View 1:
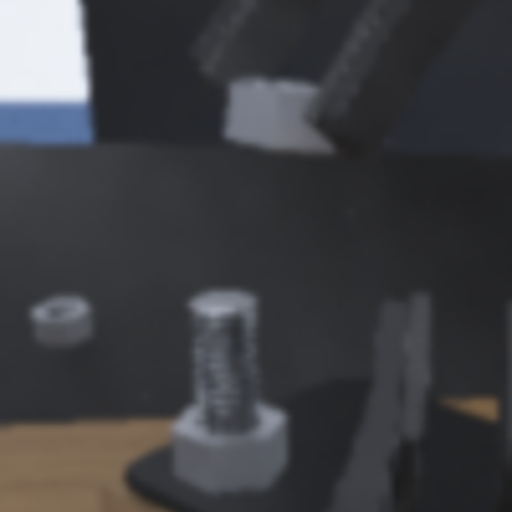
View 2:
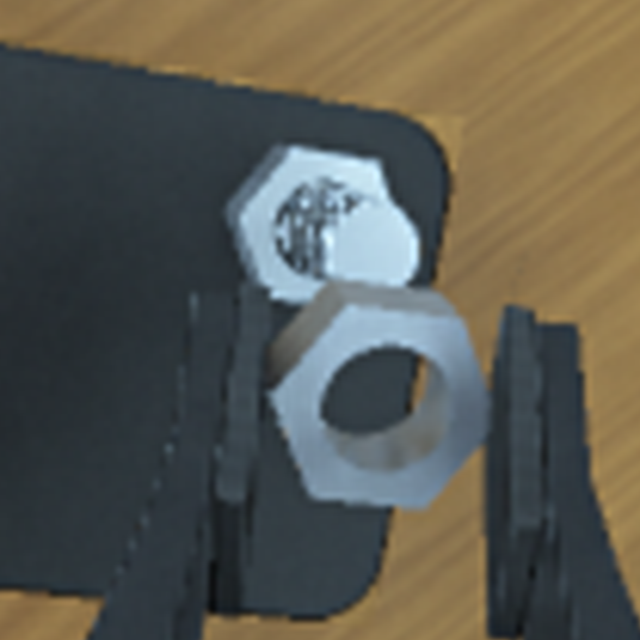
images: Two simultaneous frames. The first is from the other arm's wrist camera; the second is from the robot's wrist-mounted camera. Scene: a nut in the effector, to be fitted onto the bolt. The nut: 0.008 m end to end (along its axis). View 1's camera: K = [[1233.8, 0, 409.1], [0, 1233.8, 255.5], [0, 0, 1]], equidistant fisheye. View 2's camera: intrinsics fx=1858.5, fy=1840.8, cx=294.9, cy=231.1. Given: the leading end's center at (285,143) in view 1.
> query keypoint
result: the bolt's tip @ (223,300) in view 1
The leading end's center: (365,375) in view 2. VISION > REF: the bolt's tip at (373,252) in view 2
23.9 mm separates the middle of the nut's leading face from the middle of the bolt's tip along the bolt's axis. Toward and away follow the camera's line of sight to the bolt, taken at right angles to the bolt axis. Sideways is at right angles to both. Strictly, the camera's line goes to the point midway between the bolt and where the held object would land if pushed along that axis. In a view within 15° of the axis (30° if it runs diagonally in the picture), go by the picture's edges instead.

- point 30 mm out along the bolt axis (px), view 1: (216,106)
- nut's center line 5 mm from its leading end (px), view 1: (289,110)
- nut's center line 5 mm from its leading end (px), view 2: (377,394)
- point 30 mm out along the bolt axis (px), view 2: (472,296)
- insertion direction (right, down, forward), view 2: [-0.22, -0.11, 0.97]
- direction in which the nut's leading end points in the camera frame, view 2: [-0.15, -0.24, 0.96]
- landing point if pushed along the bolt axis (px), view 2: (300,329)
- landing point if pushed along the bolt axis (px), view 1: (288,295)

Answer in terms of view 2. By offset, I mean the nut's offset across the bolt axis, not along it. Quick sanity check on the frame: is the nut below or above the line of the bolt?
Below

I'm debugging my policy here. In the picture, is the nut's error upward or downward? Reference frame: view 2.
Downward

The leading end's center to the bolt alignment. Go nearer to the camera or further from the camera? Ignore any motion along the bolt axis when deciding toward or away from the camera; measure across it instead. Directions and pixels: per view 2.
further
